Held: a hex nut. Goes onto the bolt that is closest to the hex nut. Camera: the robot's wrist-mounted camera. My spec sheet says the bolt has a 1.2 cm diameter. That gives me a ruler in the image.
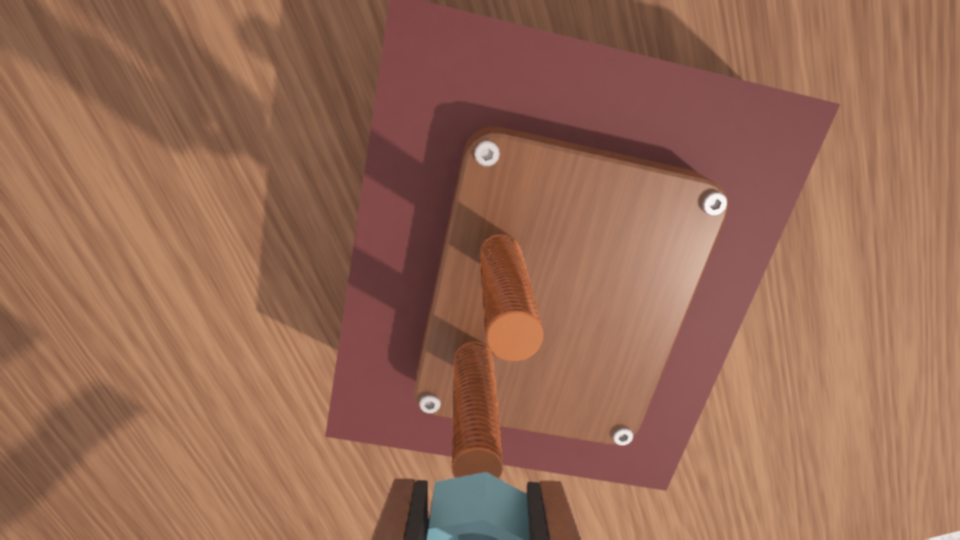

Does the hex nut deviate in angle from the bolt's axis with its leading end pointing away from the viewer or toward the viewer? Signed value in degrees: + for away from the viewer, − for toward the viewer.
-13

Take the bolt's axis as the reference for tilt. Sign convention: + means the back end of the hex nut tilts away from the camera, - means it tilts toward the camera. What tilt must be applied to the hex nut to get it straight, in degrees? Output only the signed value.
-13

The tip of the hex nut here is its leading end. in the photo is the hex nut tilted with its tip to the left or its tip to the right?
right

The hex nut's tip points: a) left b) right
b

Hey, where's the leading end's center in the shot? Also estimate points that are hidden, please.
(478, 502)

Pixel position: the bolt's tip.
(477, 469)

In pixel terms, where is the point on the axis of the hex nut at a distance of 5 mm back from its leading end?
(476, 525)

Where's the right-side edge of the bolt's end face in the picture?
(503, 468)

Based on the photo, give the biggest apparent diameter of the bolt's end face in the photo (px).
51 px

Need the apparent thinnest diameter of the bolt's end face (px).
40 px

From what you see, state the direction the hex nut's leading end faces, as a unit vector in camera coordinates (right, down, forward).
[0.05, -0.58, 0.81]

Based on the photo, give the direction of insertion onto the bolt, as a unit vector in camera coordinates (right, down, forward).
[-0.03, -0.38, 0.92]

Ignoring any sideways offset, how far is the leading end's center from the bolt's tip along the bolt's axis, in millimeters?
10 mm

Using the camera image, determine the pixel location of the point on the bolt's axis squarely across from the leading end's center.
(478, 502)

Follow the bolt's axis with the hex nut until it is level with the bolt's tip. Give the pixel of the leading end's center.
(477, 469)
